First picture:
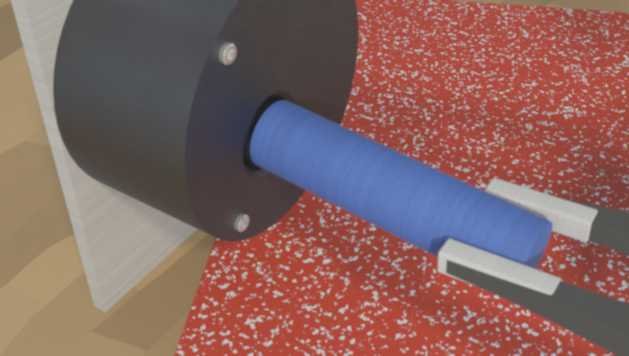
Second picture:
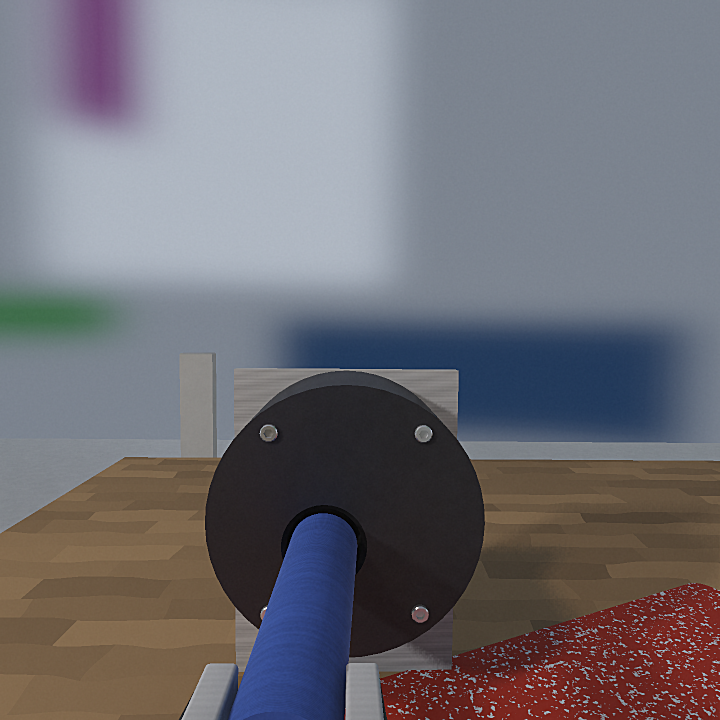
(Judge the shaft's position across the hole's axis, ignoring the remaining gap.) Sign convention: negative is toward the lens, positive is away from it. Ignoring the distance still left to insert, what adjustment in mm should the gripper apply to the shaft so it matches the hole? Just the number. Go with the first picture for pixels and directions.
0.7
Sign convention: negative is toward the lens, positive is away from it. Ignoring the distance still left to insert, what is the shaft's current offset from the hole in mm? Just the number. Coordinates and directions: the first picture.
-0.7
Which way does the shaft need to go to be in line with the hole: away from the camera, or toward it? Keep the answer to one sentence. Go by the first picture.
It needs to go away from the camera.
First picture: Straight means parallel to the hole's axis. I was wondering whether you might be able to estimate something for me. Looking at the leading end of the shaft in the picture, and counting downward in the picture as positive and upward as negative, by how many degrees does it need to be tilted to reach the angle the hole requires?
+4°
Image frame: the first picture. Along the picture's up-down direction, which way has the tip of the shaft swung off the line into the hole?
Upward
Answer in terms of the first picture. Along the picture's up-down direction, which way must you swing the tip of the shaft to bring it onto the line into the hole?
Downward
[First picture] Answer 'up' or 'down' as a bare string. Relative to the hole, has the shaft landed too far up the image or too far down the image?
up
